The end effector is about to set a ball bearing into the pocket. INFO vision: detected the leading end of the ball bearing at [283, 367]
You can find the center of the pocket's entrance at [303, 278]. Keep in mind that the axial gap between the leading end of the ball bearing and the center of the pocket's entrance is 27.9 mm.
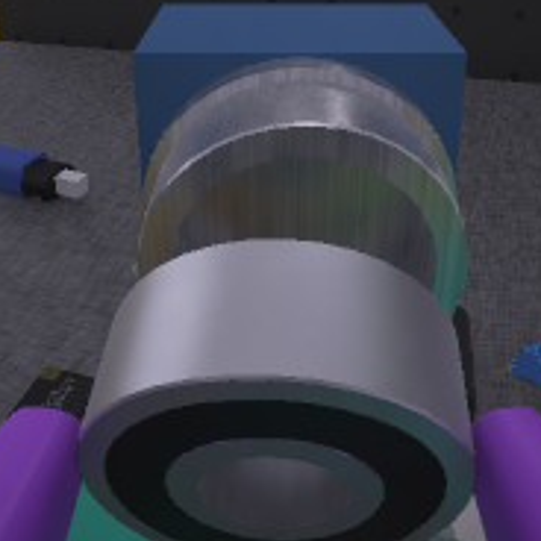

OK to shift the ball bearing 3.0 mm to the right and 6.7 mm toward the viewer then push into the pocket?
No. That move goes the wrong way. Tilt the ball bearing's tail end 3.9° to the right and 9.9° toward the viewer, pivoting on its leading end. Move the ball bearing 3.0 mm to the right and 6.7 mm away from the viewer. Then slide it straight in.
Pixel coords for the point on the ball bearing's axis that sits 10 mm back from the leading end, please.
[278, 440]
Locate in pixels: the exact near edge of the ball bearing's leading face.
[274, 239]
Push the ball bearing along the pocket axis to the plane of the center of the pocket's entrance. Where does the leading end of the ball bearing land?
[281, 240]
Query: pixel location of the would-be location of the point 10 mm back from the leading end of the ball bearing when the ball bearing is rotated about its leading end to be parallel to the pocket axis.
[284, 430]
